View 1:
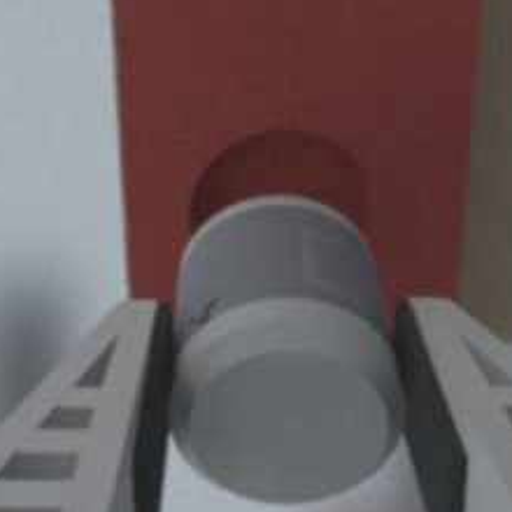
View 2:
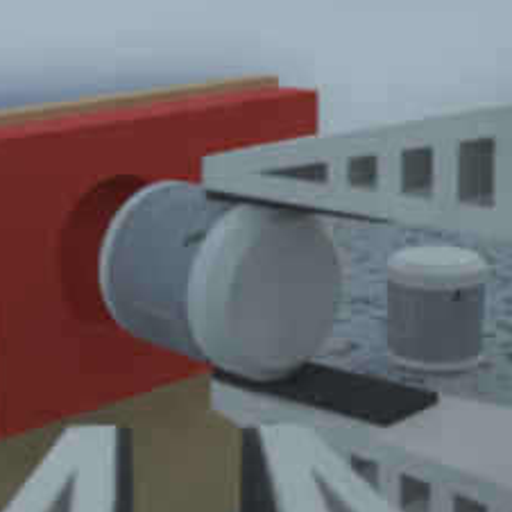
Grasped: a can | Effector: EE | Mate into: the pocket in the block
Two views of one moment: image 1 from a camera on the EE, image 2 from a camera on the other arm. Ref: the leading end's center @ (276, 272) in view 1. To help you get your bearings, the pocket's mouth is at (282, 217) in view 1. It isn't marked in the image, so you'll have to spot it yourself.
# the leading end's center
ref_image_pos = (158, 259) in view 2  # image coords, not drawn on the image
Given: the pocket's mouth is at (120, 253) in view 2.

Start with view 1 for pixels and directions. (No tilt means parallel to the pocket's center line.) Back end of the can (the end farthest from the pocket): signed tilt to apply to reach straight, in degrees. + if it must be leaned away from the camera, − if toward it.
-5°
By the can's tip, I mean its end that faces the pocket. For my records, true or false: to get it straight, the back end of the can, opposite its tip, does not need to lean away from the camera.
True
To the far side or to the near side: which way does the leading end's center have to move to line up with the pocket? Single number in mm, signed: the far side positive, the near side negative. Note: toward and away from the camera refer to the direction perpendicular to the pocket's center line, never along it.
-1.9
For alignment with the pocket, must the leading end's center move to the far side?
no
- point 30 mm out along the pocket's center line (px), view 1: (302, 341)
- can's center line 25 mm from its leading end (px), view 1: (286, 414)
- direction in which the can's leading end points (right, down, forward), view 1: [0.02, -0.46, 0.89]
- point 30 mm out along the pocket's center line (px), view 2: (265, 290)
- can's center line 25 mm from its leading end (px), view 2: (274, 291)
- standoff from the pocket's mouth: 11.0 mm
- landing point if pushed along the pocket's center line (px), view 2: (109, 246)
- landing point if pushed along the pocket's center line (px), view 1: (271, 232)
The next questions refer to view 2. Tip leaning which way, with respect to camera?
Away from the camera.
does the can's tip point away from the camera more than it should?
yes
